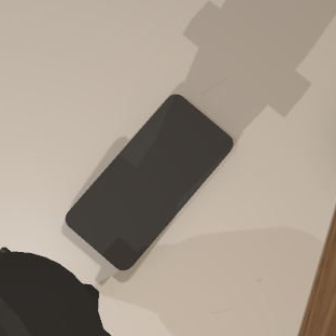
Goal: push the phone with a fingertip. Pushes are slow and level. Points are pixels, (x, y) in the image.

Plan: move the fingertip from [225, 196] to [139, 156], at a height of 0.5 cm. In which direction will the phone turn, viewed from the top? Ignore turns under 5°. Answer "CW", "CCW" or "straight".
CCW
